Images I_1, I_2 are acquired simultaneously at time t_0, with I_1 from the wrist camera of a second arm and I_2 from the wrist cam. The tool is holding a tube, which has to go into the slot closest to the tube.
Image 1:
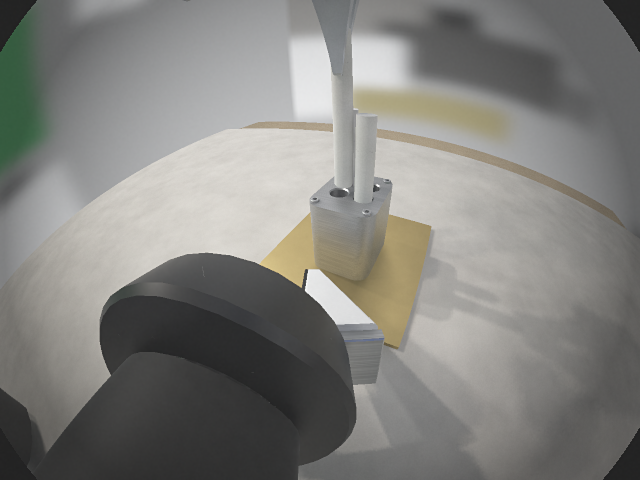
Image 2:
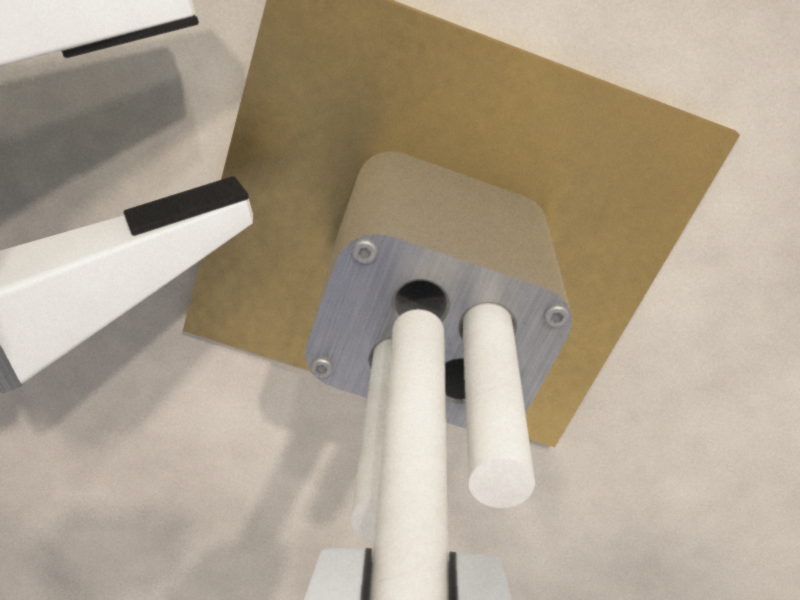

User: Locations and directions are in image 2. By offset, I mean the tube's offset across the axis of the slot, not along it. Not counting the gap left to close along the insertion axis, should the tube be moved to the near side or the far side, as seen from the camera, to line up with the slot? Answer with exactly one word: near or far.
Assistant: near
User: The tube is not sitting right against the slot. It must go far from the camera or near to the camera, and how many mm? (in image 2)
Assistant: Near to the camera, by 3.1 mm.
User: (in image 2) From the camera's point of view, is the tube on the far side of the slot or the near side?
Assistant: The far side
